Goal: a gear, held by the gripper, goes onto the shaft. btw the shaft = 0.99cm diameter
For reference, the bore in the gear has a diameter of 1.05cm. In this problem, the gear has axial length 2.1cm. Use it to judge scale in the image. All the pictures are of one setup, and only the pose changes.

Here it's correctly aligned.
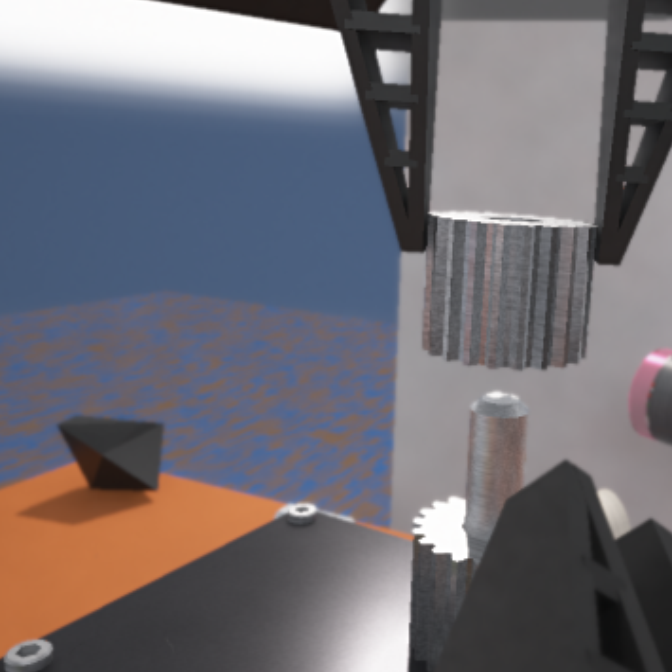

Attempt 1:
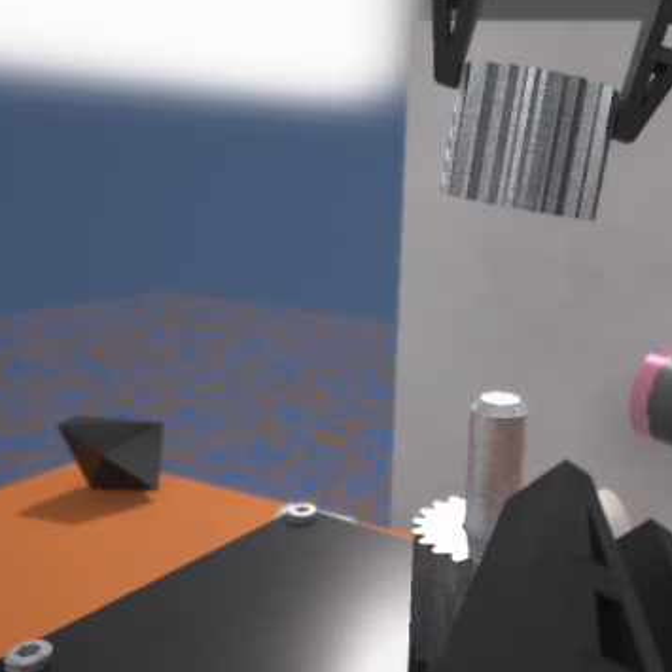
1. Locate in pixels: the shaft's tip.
[500, 398]
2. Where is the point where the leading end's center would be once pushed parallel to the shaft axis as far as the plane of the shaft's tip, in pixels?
[506, 381]
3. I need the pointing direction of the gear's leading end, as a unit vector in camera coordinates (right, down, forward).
[-0.17, 0.97, 0.18]
